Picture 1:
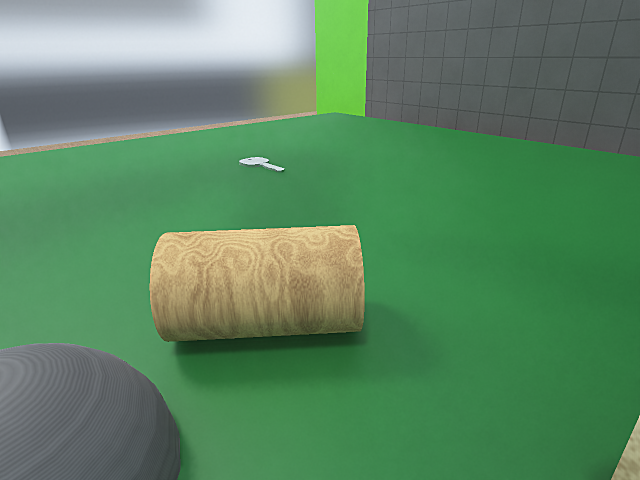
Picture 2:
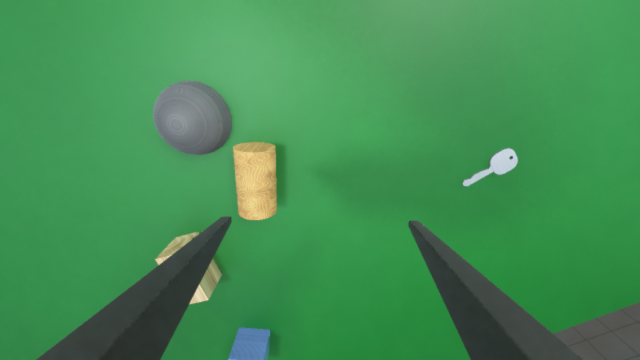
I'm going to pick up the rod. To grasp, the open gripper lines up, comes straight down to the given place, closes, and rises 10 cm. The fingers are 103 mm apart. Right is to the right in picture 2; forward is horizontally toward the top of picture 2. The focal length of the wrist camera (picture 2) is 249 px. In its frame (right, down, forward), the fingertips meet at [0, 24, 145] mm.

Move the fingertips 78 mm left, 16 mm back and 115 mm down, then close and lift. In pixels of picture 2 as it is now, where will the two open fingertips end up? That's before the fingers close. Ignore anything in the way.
[196, 175] and [295, 177]

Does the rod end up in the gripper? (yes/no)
yes

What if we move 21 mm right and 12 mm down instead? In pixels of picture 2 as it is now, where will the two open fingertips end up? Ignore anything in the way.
[271, 209] and [435, 212]

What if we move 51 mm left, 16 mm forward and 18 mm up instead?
[111, 209] and [321, 213]

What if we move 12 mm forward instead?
[228, 200] and [411, 204]

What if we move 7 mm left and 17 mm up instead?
[206, 235] and [404, 239]

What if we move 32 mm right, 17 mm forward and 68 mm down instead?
[296, 157] and [423, 160]

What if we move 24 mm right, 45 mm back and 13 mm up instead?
[273, 296] and [446, 300]

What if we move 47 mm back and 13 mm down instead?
[246, 267] and [393, 270]

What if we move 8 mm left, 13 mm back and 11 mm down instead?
[228, 227] and [388, 231]
